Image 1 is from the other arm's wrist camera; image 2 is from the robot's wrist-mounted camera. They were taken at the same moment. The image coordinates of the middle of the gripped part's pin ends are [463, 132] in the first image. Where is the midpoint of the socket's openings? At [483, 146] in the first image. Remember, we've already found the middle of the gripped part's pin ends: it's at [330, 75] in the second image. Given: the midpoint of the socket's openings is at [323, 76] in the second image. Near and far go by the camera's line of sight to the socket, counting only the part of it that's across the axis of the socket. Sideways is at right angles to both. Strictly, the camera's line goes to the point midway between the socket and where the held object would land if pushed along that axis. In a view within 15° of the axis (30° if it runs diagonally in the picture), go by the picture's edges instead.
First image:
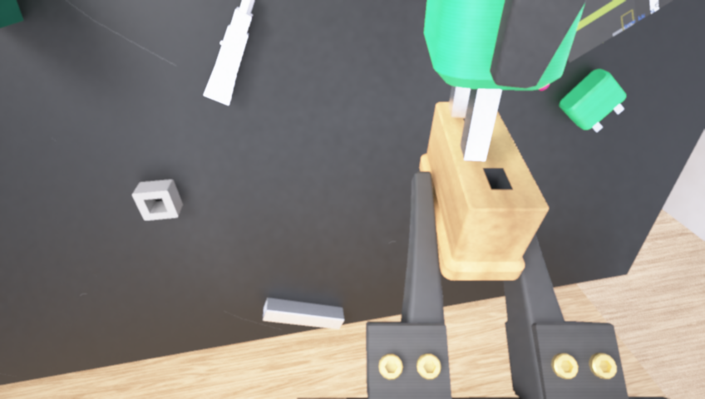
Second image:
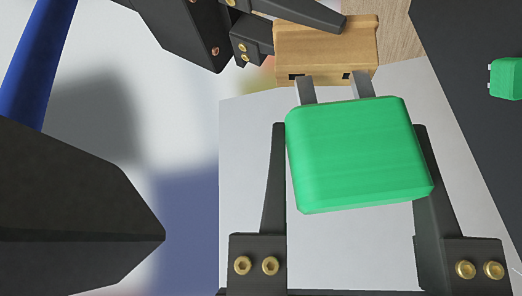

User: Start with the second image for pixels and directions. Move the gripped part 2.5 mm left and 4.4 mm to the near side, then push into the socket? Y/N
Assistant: No. That move goes the wrong way. Tilt the gripped part's tail end 10 degrees left, pivoting on its tip. Roll it 6 degrees counterclockwise, as seen from its tail end. Shift the gripped part 2.5 mm left and 4.4 mm to the far side. Then push it straight in.

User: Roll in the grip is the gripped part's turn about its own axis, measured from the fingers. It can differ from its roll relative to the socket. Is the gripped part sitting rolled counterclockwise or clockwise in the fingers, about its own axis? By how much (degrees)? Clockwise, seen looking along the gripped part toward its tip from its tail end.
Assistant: 0 degrees
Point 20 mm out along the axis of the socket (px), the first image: [510, 61]
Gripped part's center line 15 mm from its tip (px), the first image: [476, 64]
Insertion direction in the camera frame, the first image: [0.00, 0.70, 0.71]
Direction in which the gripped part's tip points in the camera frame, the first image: [0.01, 0.82, 0.57]
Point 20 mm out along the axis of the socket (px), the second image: [324, 120]
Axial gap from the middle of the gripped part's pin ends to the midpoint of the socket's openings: 2.6 mm
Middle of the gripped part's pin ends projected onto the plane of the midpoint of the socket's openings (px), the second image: [329, 69]
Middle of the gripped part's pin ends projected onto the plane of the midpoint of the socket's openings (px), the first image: [461, 141]
